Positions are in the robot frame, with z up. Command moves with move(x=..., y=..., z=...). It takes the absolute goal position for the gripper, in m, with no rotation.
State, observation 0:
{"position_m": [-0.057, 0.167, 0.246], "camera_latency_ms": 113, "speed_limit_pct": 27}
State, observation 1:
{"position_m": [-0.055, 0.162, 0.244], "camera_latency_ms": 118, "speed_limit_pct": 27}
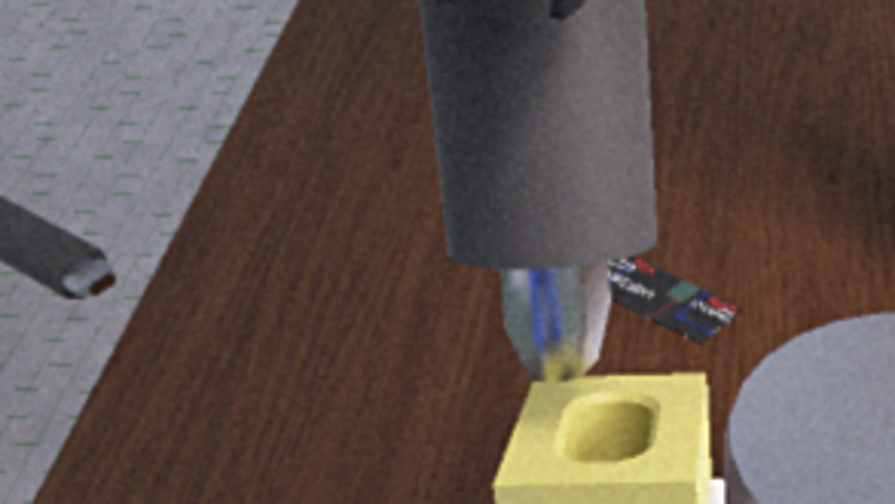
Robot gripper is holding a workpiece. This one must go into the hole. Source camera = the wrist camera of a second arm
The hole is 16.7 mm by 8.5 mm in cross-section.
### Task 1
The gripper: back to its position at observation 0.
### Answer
move(x=-0.057, y=0.167, z=0.246)
